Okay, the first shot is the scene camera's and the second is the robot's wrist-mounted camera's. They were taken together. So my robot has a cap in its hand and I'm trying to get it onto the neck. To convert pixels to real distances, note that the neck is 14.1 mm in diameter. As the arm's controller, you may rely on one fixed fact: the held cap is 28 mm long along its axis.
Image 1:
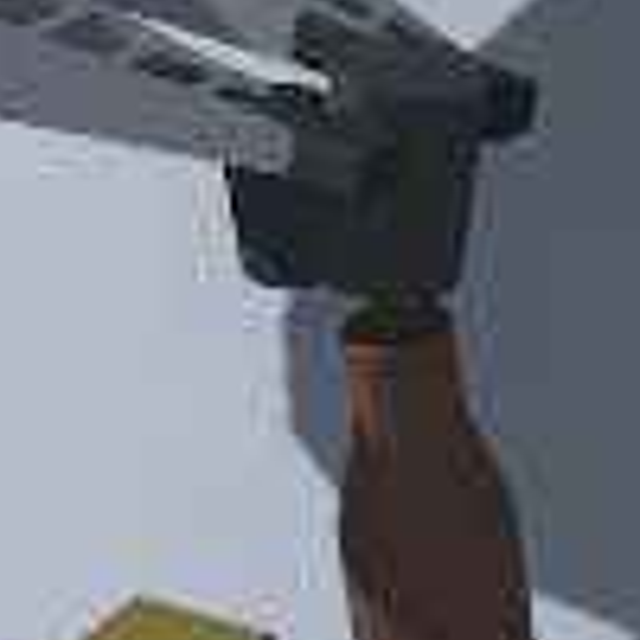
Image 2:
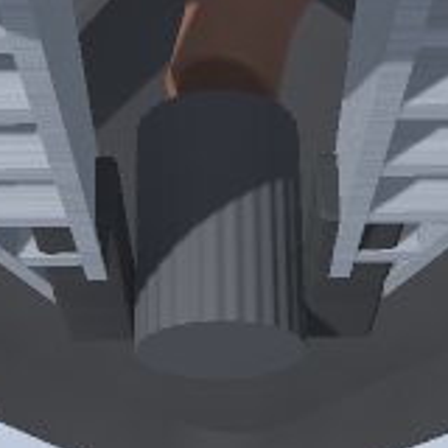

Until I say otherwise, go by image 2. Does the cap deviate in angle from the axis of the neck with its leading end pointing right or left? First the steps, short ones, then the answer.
Leading end at (217, 133)
20 mm back along its center line: (219, 288)
If it were straight, that would be at (182, 272)
The difference has a component of 40.5 px right
At about 8.87 px/mm, that's 40.5 / 8.87 = 4.6 mm
Its rear end leans asin(4.6 / 20) = 13° that way, so its leading end points left
=> left
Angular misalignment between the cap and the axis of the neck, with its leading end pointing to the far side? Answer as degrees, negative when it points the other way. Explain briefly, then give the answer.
If it were straight, the cap would be seen about 52° from end-on
It's seen about 60° from end-on
Its rear end leans 60 - 52 = 8° to the far side, so its leading end points to the near side
=> -8
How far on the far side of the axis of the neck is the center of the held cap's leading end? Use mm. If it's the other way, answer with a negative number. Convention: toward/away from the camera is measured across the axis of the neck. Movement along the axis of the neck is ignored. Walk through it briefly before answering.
Image 2: leading end at (217, 133), neck at (221, 93)
Image 1: leading end at (383, 268), neck at (396, 324)
Let g be the gap along the axis, d the offset away from image 2's camera, and s the offset to the right in image 2
s ≈ 0.7 mm
In image 2 it looks 4.6 mm out along the axis: 0.77 g + 0.64 d = 4.6
In image 1 it looks 7.2 mm out along the axis: 0.86 g - 0.39 d + 0.33 s = 7.2
Solving: g = 7.4 mm, d = -1.7 mm
=> -1.7
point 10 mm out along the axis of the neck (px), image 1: (385, 256)
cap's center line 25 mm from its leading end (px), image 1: (408, 86)
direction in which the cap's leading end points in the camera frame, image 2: [-0.02, -0.95, 0.33]
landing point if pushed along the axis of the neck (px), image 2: (229, 86)
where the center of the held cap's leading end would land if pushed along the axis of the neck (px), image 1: (391, 318)
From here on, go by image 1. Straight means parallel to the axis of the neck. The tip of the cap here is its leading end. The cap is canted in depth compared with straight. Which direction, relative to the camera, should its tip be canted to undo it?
Away from the camera
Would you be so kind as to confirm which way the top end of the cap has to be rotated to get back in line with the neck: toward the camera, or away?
Toward
